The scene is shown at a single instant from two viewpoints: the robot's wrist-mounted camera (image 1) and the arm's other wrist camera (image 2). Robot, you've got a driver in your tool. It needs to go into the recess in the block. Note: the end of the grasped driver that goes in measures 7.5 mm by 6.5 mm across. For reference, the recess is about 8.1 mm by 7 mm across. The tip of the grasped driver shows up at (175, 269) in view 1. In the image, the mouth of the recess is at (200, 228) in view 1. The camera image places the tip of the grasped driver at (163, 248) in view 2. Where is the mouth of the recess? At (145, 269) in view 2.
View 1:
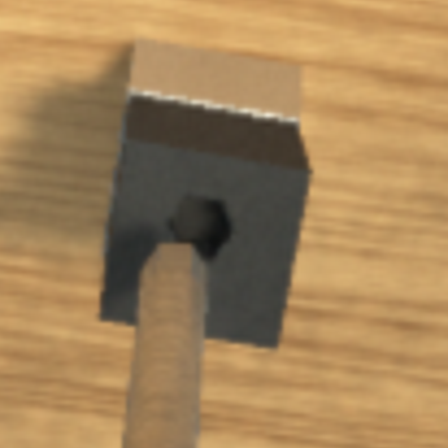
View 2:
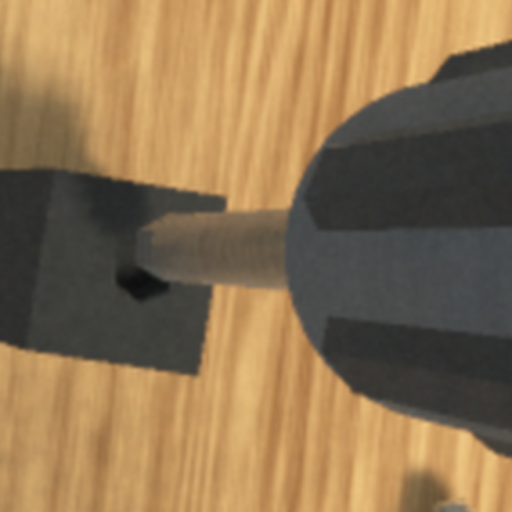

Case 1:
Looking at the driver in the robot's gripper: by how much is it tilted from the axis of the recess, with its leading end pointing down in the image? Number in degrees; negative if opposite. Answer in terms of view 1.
-7

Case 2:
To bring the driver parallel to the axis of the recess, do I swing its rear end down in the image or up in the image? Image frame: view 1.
Up

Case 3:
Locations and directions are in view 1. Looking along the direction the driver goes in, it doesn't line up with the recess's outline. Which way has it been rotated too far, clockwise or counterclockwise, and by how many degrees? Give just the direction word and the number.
counterclockwise 8

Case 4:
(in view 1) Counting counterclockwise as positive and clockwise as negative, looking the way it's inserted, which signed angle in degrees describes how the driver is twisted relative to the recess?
8°

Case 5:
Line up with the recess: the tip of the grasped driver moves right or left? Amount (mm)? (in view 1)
Right, 3.1 mm

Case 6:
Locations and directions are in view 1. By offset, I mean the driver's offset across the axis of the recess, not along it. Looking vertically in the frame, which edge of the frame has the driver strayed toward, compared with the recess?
The bottom edge

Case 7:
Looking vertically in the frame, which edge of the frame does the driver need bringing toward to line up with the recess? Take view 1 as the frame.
The top edge
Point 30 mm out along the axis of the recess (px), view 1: (204, 288)
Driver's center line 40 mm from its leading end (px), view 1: (163, 410)
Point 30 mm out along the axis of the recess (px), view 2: (245, 282)
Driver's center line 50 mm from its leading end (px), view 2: (296, 249)
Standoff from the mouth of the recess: 11.9 mm
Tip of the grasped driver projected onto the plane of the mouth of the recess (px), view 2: (127, 244)
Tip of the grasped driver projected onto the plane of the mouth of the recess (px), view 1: (174, 246)

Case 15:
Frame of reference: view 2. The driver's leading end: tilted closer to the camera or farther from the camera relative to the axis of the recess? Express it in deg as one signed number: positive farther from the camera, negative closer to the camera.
+8

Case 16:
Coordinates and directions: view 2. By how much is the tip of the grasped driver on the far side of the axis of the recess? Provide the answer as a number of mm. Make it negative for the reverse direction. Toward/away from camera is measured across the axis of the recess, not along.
-2.6

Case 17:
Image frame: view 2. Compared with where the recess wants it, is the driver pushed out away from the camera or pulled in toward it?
Pulled in

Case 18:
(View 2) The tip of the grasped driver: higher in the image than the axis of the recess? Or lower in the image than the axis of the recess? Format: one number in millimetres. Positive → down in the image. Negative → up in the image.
-2.8

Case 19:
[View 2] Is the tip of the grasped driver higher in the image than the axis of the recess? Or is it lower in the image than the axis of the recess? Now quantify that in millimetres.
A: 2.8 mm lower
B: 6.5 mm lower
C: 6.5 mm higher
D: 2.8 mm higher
D
